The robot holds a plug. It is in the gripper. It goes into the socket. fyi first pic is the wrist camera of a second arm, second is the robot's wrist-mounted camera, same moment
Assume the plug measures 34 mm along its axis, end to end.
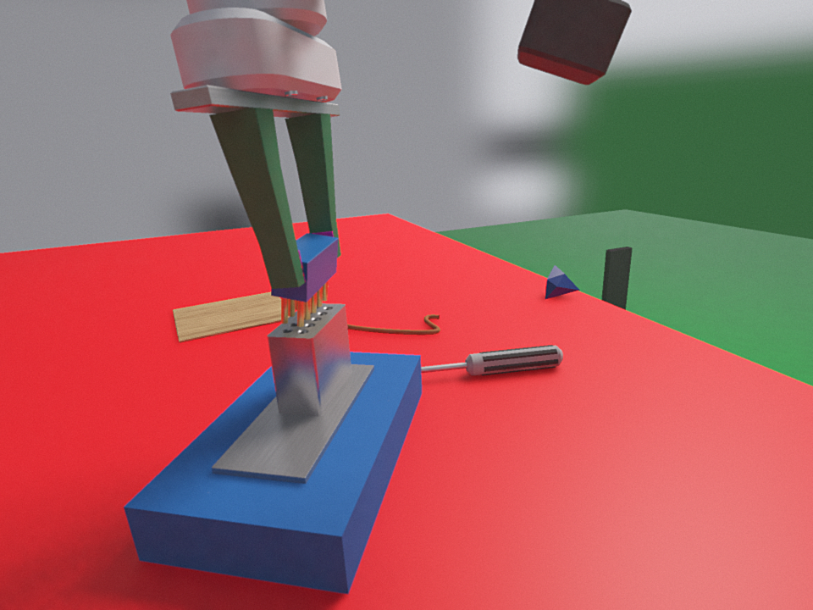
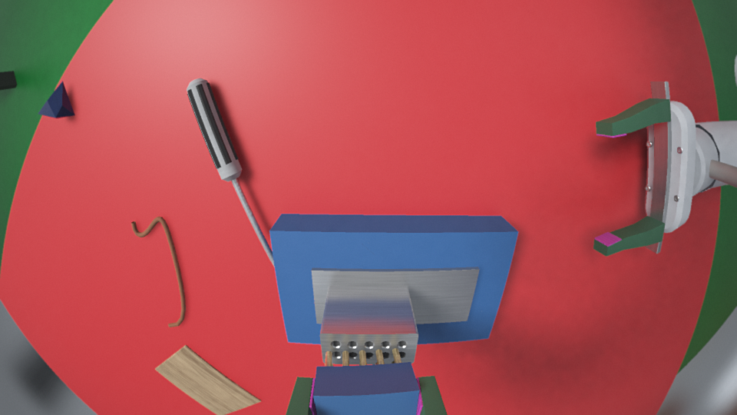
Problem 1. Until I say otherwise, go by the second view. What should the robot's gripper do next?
Swing the plug's back end 3° left and 10° away from the camera, pivoting on its leading end. Move the plug 3.2 mm right and 2.7 mm toward the camera. Then guide it straight in.
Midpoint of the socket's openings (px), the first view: (309, 319)
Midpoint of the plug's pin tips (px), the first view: (305, 310)
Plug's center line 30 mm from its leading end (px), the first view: (306, 253)
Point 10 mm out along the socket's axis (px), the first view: (306, 299)
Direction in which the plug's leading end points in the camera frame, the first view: [-0.11, 0.90, 0.42]
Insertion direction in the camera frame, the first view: [0.05, 0.94, 0.33]
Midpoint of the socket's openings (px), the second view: (369, 350)
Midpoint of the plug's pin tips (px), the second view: (362, 358)
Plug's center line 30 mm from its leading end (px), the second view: (366, 402)
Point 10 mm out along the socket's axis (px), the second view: (369, 365)
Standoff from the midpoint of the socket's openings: 3.3 mm
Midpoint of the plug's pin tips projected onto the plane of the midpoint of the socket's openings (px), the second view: (362, 354)
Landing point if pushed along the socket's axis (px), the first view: (306, 316)
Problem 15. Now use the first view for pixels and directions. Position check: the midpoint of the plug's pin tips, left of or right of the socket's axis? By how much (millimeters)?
Left, 1.2 mm
